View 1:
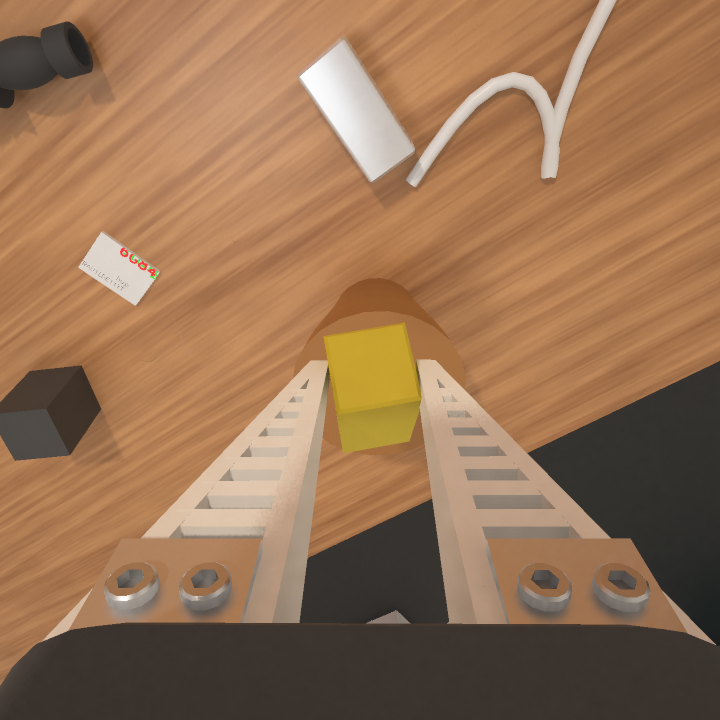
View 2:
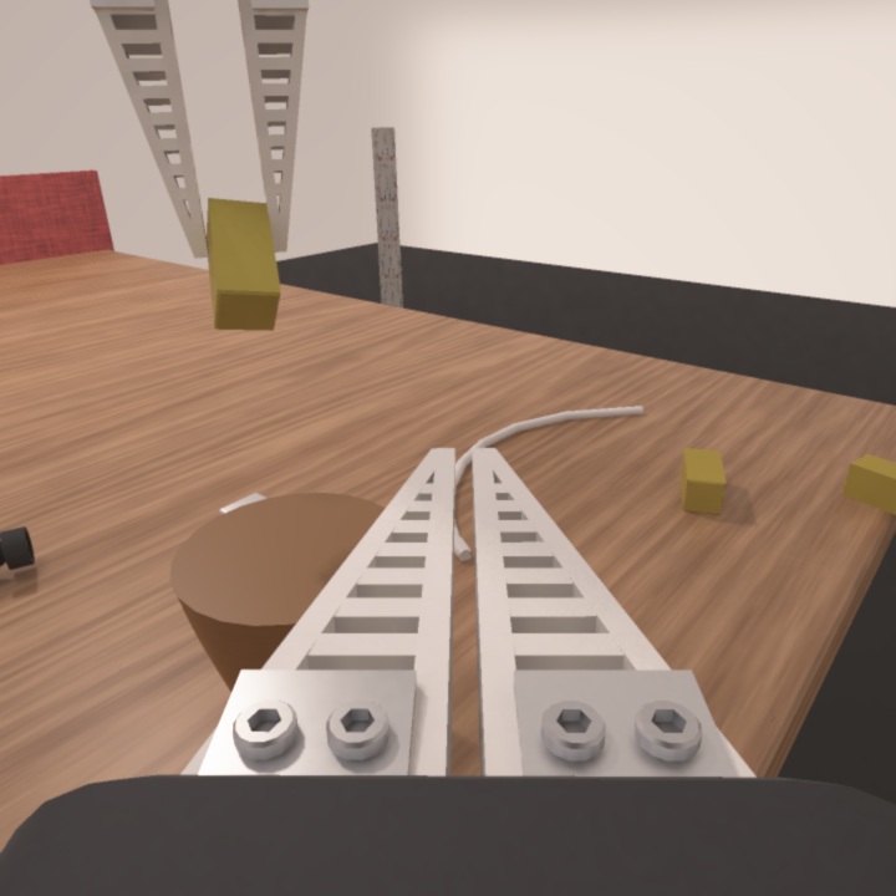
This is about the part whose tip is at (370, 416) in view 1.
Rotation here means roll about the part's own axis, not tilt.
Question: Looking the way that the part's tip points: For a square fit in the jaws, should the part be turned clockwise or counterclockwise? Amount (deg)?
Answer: 10 degrees clockwise
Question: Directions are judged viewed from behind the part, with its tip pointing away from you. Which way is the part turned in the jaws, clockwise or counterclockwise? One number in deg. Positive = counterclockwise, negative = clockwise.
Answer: 10
